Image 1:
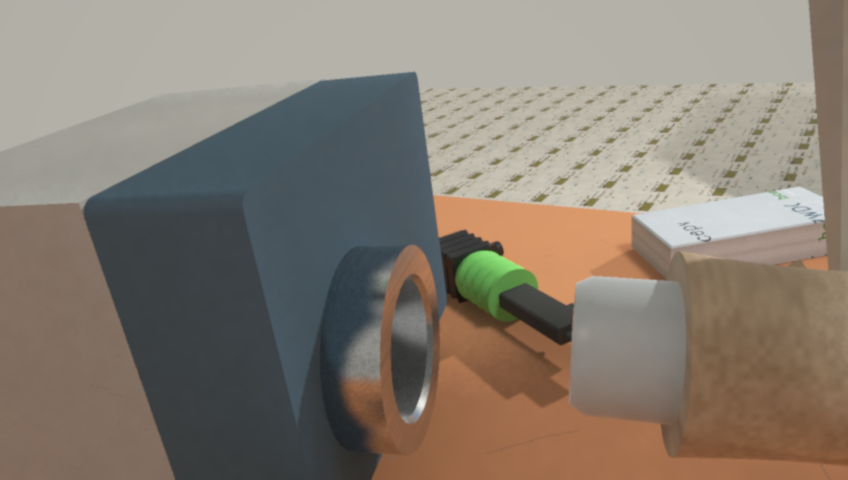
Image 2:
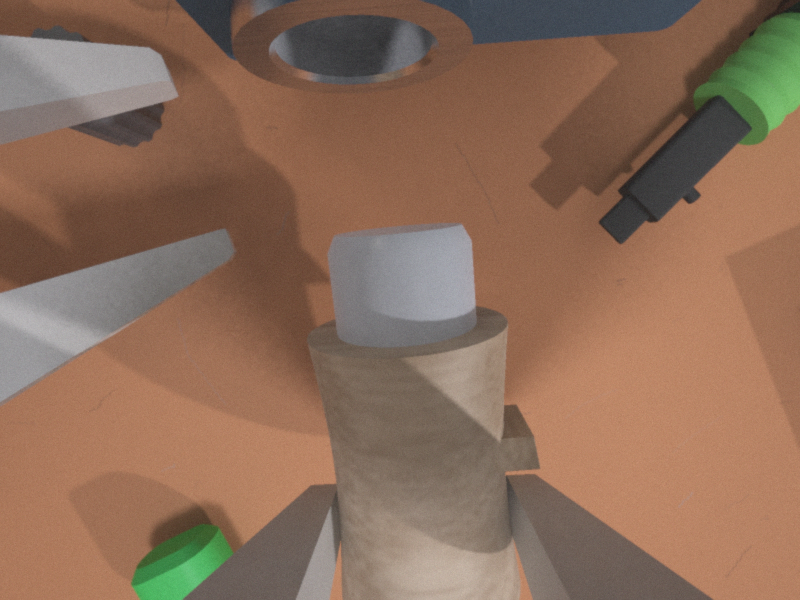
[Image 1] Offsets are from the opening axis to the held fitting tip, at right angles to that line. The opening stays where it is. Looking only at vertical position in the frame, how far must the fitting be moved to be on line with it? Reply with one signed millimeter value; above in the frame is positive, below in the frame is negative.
-1 mm
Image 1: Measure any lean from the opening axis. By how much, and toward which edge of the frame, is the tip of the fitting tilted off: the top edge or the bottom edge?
4° toward the top edge
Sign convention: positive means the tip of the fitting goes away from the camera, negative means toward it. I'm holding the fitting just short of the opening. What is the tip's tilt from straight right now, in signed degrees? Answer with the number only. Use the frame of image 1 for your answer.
-4
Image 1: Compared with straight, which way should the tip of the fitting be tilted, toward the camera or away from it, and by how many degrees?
Away from the camera, 4°
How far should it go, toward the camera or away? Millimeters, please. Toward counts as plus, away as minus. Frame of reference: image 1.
+5 mm
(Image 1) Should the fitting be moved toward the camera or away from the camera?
toward the camera
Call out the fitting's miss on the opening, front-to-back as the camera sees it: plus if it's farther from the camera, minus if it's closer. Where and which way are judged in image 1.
+5 mm
